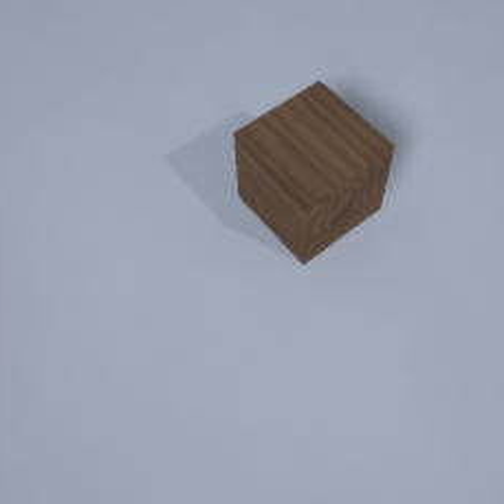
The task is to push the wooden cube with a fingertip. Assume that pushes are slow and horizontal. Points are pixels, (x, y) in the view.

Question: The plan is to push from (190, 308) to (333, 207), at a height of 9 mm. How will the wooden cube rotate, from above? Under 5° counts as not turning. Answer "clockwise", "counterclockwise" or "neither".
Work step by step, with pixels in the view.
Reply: In the view, it goes mostly right.
The center of mass is at (311, 172). Projected to the push's height, it's at (310, 182).
The push's line passes below the center of mass.
Pushing right, below the center of mass, turns it counterclockwise.
Answer: counterclockwise
